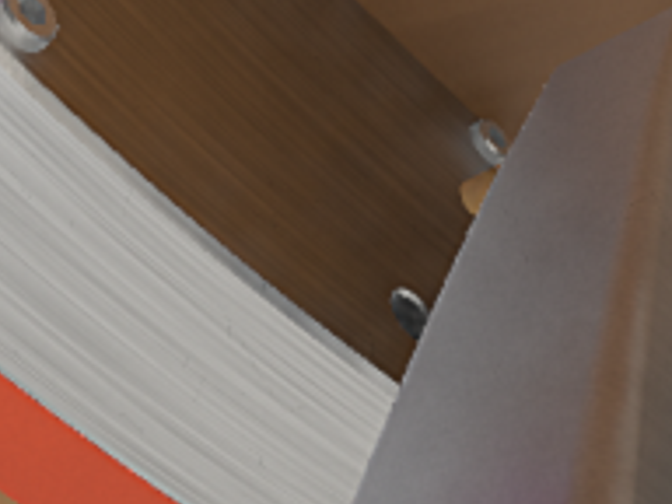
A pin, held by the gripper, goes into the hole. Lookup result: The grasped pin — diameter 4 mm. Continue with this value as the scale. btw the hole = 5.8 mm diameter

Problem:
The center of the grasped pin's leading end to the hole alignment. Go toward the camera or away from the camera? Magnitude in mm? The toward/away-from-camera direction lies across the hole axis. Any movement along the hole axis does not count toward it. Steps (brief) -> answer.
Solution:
Leading end at [473, 198], hole at [413, 316]
Gap along the axis ≈ 11.4 mm
Pushed straight in, it lands at [399, 250]
Its miss has a component of 26.2 px away from the camera
Scale that way ≈ 4.58 px/mm
Offset = 26.2 / 4.58 = 5.7 mm
So: toward, 5.7 mm
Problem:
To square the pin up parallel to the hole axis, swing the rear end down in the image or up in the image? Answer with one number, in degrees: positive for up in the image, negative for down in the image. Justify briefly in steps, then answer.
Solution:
Leading end at [473, 198]
10 mm back along its center line: [545, 164]
If it were straight, that would be at [542, 149]
The difference has a component of 13.8 px down in the image
At about 9.68 px/mm, that's 13.8 / 9.68 = 1.4 mm
Its rear end leans asin(1.4 / 10) = 8° that way, so its leading end points up in the image
So: +8
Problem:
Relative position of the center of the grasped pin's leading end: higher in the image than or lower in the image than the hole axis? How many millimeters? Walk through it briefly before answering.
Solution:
Leading end at [473, 198], hole at [413, 316]
Gap along the axis ≈ 11.4 mm
Pushed straight in, it lands at [399, 250]
Its miss has a component of 62.6 px up in the image
Scale that way ≈ 9.37 px/mm
Offset = 62.6 / 9.37 = 6.7 mm
So: higher, 6.7 mm
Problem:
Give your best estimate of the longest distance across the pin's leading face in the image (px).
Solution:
38 px
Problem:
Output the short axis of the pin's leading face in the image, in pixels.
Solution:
21 px
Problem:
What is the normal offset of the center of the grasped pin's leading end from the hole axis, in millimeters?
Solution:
8.8 mm
